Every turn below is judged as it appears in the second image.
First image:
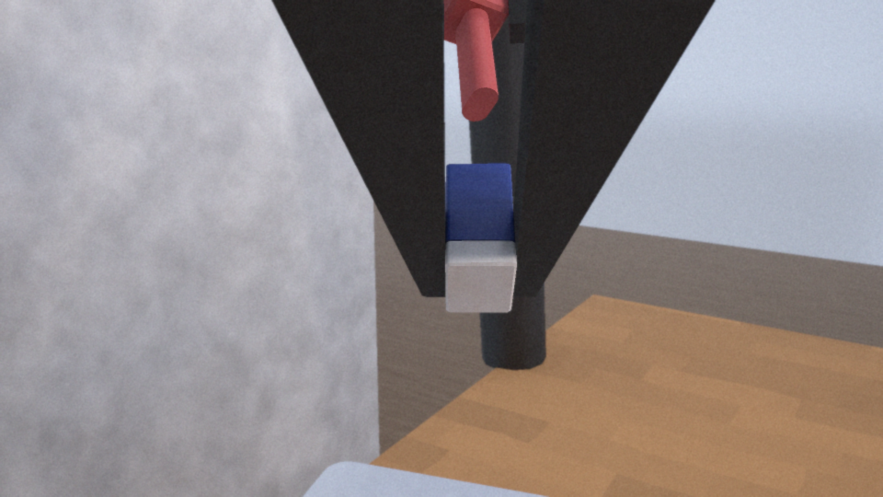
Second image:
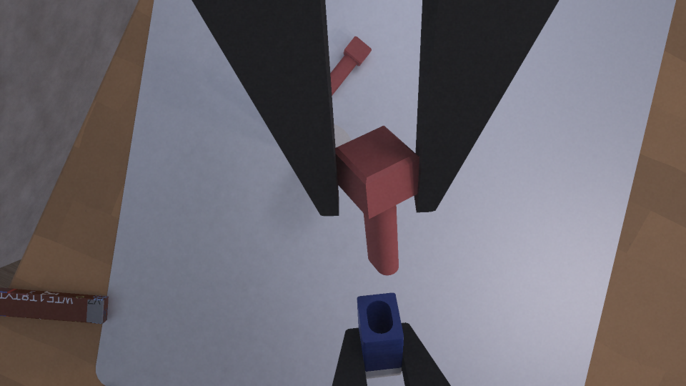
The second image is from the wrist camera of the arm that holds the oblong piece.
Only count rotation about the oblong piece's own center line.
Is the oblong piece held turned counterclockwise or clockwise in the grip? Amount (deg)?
30.3 degrees counterclockwise
